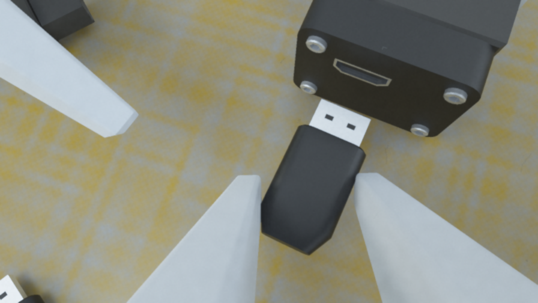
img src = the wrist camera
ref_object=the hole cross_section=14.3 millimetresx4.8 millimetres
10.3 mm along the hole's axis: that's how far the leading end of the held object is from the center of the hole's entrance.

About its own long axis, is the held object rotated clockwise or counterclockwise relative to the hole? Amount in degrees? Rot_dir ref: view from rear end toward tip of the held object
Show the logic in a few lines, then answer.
Across its tip, its midline runs from (321, 101) to (369, 121)
Matched to the hole, that would run from (321, 101) to (369, 122)
So it's rolled about 1° counterclockwise
So: counterclockwise, 1 degree
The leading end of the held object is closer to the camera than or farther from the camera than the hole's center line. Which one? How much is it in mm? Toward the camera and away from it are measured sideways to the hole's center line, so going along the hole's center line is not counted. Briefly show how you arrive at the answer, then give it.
Tip at (345, 111), hole at (360, 74)
Gap along the axis ≈ 10.3 mm
Pushed straight in, it lands at (358, 79)
Its miss has a component of 5.8 px farther from the camera
Scale that way ≈ 1.74 px/mm
Offset = 5.8 / 1.74 = 3.3 mm
So: farther, 3.3 mm
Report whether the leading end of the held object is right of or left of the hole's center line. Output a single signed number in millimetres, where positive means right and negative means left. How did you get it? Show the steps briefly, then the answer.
Tip at (345, 111), hole at (360, 74)
Gap along the axis ≈ 10.3 mm
Pushed straight in, it lands at (358, 79)
Its miss has a component of 0.6 px left
Scale that way ≈ 3.72 px/mm
Offset = 0.6 / 3.72 = 0.2 mm
So: -0.2
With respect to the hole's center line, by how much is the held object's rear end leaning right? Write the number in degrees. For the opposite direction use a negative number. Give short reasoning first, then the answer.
Tip at (345, 111)
30 mm back along its center line: (299, 212)
If it were straight, that would be at (303, 214)
The difference has a component of 4.6 px left
At about 4.01 px/mm, that's 4.6 / 4.01 = 1.1 mm
Its rear end leans asin(1.1 / 30) = 2° that way, so its tip points right
So: -2
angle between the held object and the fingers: 58 degrees
